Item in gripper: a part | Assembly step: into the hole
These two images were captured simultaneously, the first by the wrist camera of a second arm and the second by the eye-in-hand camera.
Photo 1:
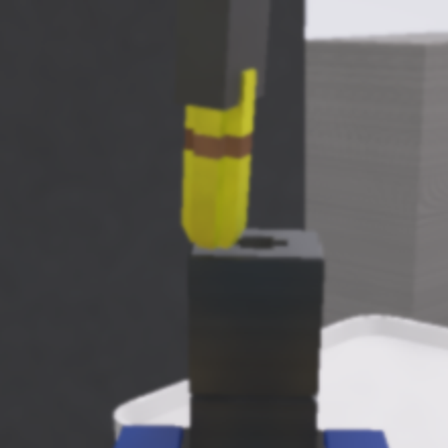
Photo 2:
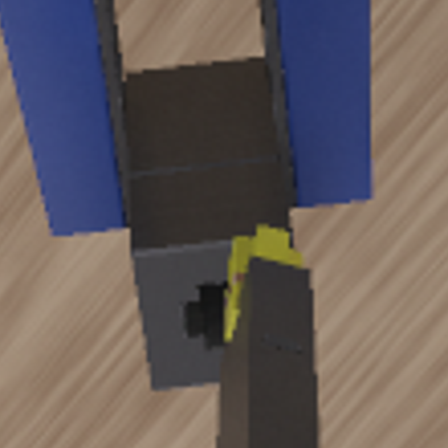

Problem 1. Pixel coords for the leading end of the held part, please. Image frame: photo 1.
(213, 243)

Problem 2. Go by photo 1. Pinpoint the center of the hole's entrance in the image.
(256, 242)

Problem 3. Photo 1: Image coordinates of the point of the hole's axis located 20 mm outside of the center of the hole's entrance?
(260, 51)

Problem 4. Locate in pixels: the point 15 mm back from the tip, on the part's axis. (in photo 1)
(220, 96)

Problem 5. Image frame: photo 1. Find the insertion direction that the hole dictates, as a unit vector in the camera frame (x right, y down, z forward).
[-0.02, 0.90, 0.43]

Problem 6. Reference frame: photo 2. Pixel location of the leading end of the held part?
(265, 251)

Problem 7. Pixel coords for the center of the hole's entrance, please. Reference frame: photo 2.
(221, 316)

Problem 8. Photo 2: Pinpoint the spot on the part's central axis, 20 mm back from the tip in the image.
(265, 344)

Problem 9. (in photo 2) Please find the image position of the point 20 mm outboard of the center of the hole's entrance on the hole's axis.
(232, 431)

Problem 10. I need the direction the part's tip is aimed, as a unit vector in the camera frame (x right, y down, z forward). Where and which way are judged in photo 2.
[-0.01, -0.54, 0.84]

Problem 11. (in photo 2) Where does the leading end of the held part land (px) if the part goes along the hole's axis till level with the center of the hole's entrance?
(264, 245)

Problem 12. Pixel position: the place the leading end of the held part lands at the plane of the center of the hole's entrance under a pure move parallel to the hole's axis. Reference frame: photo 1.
(213, 254)

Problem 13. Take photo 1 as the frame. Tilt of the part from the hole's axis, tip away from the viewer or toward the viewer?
Away

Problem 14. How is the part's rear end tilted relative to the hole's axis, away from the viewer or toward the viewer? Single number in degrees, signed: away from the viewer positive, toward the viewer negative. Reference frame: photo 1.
-6

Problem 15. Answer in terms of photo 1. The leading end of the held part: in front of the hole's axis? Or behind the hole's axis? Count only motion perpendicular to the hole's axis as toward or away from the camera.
In front

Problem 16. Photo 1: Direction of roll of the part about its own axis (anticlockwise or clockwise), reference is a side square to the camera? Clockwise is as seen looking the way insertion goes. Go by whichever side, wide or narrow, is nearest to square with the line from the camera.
Clockwise

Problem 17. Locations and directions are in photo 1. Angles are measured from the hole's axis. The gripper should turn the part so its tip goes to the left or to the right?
So the tip goes to the right.

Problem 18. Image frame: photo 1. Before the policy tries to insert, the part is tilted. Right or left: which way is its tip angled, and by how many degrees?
Left, 3 degrees

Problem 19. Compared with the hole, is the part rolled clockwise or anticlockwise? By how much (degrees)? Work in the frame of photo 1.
21° clockwise
